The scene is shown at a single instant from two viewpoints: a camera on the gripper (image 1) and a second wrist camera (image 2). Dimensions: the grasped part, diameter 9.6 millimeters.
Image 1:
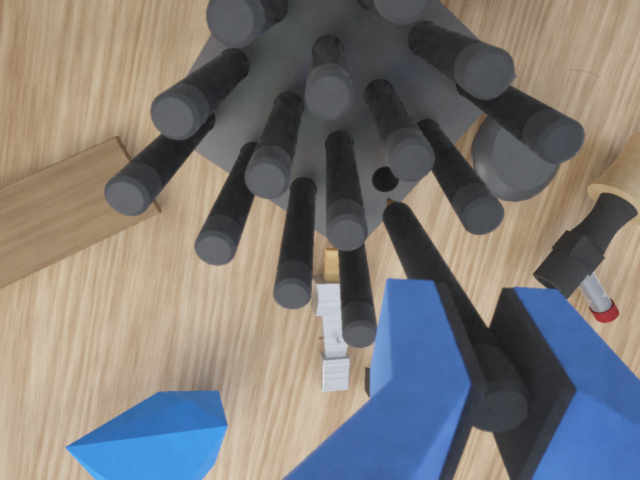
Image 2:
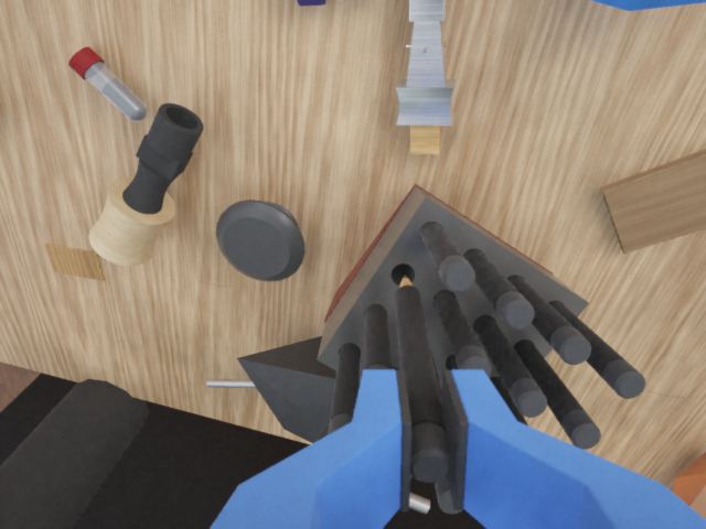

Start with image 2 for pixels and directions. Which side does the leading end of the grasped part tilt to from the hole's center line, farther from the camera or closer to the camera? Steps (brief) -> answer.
Leading end at (404, 276)
50 mm back along its center line: (413, 342)
If it were straight, that would be at (416, 322)
The difference has a component of 19.0 px farther from the camera
At about 2.99 px/mm, that's 19.0 / 2.99 = 6.4 mm
Its tail end leans asin(6.4 / 50) = 7° that way, so its leading end points closer to the camera
Final answer: Closer

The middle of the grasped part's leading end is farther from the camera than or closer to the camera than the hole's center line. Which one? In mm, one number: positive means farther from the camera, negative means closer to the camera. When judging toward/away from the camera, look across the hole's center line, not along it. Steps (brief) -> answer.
Image 2: leading end at (404, 276), hole at (403, 275)
Image 1: leading end at (388, 199), hole at (385, 179)
Let g be the gap along the axis, d the offset away from image 2's camera, and s the offset to the right in image 2
s ≈ 0.6 mm
In image 2 it looks 0.7 mm out along the axis: 0.29 g + 0.96 d = 0.7
In image 1 it looks 6.9 mm out along the axis: 0.4 g - 0.9 d - 0.16 s = 6.9
Solving: g = 11.4 mm, d = -2.7 mm
Final answer: -2.7

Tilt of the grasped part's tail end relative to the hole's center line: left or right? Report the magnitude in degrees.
3 deg left
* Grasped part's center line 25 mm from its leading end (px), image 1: (401, 223)
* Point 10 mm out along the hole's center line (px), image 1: (388, 190)
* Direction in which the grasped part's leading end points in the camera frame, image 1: [-0.04, -0.37, 0.93]
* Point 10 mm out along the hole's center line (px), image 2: (404, 281)
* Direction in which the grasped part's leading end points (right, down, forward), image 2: [0.01, -0.39, 0.92]
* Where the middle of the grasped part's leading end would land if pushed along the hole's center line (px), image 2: (402, 268)
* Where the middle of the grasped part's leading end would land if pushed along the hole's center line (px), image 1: (384, 186)

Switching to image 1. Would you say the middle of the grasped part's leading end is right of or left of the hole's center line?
Left
